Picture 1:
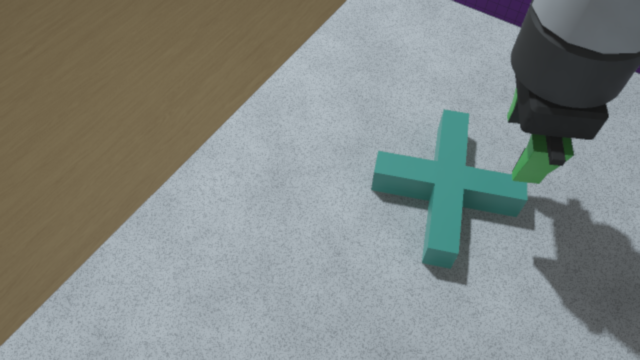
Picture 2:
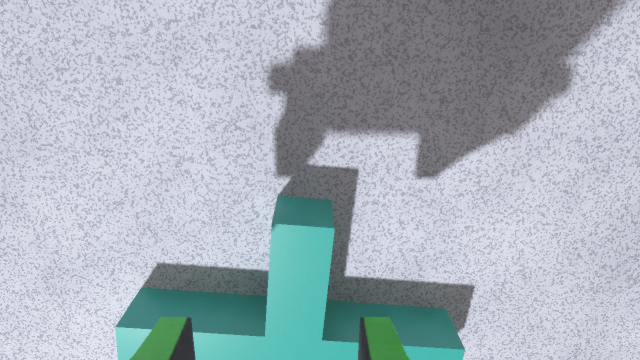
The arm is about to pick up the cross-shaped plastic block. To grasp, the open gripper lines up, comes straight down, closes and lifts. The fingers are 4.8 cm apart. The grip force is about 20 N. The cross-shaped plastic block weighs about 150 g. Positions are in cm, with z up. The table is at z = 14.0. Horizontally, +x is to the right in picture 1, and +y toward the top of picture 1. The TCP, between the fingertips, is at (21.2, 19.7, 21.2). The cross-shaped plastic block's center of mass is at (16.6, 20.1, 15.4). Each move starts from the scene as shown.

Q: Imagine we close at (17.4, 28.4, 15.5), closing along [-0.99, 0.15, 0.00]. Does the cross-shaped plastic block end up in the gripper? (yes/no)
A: no

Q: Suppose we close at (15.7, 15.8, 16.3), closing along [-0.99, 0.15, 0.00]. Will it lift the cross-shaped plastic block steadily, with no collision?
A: Yes.

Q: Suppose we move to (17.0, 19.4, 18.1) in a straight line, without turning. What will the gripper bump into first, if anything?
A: Nothing

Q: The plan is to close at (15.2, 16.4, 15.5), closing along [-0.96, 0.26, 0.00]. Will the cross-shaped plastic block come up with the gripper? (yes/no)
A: yes

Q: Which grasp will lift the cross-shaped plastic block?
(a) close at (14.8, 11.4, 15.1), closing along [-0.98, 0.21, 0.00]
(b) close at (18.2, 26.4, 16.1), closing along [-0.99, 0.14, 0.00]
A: (b)

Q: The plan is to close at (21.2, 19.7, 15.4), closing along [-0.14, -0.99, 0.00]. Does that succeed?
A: Yes.

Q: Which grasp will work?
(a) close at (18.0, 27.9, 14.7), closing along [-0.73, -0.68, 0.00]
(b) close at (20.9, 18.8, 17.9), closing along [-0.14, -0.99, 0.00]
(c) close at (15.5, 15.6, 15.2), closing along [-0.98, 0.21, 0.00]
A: (c)

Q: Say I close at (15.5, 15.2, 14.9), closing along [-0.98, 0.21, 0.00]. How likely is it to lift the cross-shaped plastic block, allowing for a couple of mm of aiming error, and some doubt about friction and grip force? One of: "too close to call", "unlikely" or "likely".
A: likely
